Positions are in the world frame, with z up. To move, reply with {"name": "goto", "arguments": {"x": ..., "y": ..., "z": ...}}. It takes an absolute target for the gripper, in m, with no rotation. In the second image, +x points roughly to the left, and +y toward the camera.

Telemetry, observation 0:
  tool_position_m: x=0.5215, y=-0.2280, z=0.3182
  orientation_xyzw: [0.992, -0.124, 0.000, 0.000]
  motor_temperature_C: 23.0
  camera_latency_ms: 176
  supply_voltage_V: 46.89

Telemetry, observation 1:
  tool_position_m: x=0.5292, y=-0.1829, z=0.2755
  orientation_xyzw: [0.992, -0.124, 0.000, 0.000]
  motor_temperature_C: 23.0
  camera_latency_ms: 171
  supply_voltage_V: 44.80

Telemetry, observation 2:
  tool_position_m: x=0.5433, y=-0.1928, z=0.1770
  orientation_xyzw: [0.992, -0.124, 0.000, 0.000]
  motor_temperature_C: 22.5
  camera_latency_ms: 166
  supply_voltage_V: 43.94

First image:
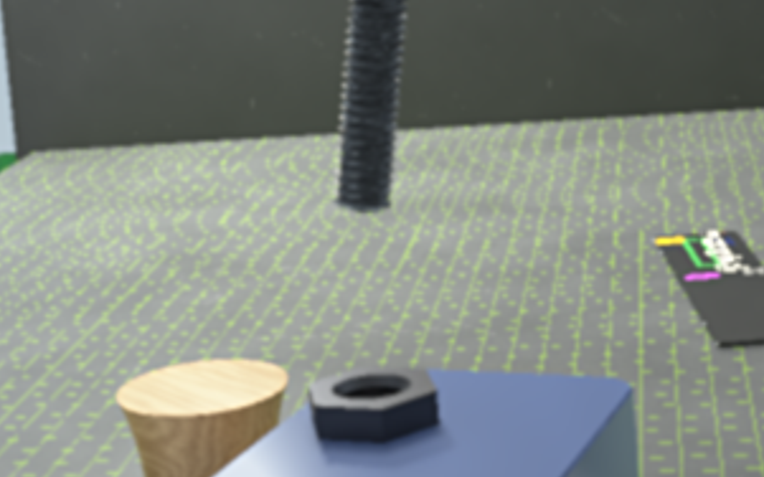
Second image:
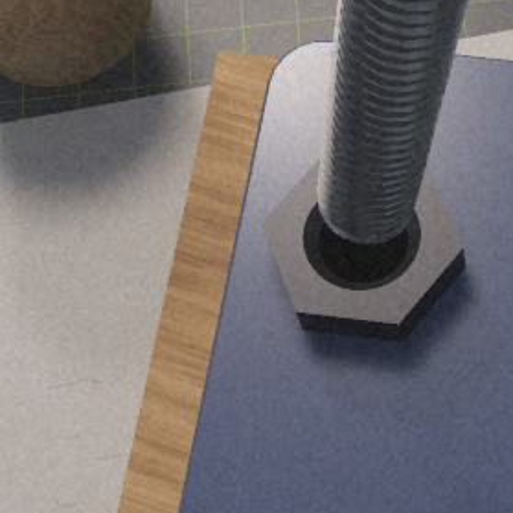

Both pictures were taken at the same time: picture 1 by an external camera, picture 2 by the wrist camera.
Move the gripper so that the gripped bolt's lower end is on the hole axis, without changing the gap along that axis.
{"name": "goto", "arguments": {"x": 0.5470, "y": -0.2075, "z": 0.1770}}
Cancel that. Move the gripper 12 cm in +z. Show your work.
Now at x=0.5433, y=-0.1928, z=0.1770
Move by x=0.0000, y=0.0000, z=0.1200
x: 0.5433 + 0.0000 = 0.5433
y: -0.1928 + 0.0000 = -0.1928
z: 0.1770 + 0.1200 = 0.2970
Answer: {"name": "goto", "arguments": {"x": 0.5433, "y": -0.1928, "z": 0.2970}}
